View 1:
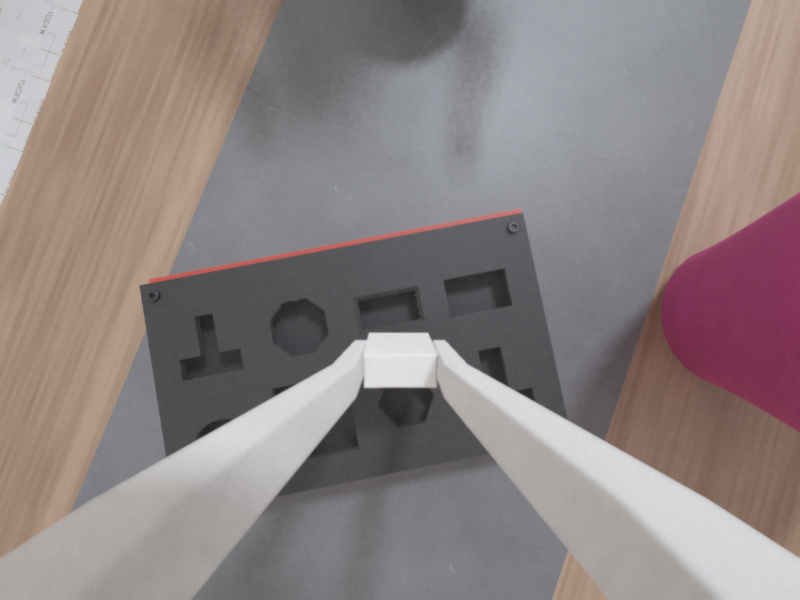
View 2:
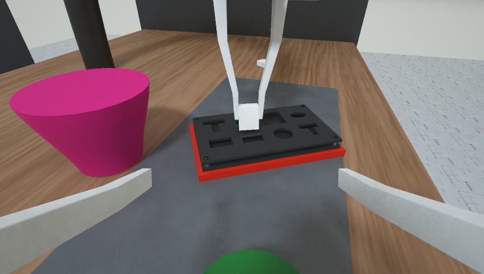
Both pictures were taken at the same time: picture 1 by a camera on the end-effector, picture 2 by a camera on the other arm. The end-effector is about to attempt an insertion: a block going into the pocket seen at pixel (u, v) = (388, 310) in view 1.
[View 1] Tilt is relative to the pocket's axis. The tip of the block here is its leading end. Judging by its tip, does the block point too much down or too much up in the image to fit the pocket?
up
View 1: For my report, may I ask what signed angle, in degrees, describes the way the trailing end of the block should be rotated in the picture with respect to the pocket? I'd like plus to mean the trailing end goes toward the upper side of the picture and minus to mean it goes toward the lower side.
+11°
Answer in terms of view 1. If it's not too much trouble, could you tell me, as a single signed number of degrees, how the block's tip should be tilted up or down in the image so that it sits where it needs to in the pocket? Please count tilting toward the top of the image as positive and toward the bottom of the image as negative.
-11°
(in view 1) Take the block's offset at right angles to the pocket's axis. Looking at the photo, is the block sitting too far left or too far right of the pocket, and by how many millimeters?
Too far right, 3.9 mm
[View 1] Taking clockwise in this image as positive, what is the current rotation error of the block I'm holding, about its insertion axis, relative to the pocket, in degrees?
+11°
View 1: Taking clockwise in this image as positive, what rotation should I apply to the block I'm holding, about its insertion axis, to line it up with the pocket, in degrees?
-11°
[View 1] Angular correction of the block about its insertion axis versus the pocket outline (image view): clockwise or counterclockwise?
counterclockwise
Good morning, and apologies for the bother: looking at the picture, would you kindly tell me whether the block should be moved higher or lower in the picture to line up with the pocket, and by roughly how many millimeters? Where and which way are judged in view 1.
Higher, by 14.2 mm
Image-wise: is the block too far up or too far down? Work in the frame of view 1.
Too far down
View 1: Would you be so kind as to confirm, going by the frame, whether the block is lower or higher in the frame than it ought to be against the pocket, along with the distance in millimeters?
Lower, 14.2 mm
